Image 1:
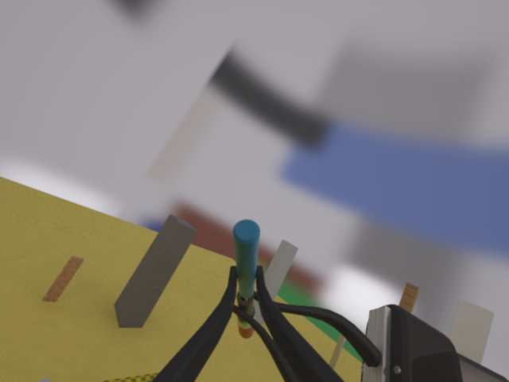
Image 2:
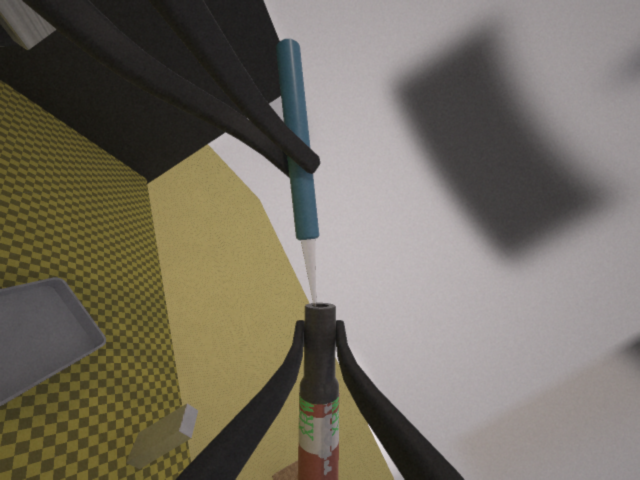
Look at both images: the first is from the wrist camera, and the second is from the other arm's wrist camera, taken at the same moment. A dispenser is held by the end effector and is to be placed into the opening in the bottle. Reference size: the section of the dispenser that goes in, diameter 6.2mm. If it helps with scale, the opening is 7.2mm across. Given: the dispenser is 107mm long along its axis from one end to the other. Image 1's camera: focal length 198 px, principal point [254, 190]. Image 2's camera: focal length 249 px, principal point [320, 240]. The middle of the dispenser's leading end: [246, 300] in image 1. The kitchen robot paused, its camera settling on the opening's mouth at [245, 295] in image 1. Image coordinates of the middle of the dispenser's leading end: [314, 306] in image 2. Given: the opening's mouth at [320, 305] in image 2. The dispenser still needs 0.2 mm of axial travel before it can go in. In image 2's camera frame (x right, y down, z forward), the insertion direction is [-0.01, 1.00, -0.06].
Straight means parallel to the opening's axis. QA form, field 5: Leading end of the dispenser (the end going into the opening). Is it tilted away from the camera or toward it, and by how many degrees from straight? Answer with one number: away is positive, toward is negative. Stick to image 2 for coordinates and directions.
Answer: 4.5°
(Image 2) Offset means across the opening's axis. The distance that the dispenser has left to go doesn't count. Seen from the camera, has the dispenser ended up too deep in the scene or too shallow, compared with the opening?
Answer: Too shallow
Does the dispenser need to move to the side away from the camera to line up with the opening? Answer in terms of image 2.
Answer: Yes
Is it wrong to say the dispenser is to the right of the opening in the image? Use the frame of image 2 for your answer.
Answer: Yes
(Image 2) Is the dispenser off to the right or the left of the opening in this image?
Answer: The left
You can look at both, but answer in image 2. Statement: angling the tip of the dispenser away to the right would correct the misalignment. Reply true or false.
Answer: false
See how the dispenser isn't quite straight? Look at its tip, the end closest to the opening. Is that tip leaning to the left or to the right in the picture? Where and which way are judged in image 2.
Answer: Right
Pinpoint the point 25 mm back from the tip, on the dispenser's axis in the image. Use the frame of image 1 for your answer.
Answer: [246, 291]
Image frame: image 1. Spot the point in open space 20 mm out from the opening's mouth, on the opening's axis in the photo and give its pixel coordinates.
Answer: [244, 284]
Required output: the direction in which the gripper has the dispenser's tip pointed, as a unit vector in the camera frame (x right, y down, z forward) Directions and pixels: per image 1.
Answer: [-0.03, 0.65, 0.76]
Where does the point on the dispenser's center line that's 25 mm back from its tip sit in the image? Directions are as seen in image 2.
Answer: [308, 246]
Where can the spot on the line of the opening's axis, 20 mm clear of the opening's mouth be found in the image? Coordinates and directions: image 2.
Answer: [321, 258]
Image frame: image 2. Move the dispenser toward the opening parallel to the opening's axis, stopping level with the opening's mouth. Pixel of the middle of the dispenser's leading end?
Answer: [314, 306]
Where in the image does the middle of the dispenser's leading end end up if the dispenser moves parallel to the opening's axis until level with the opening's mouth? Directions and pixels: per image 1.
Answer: [246, 300]
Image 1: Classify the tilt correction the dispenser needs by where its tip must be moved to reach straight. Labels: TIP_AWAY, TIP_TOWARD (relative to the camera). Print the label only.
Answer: TIP_TOWARD
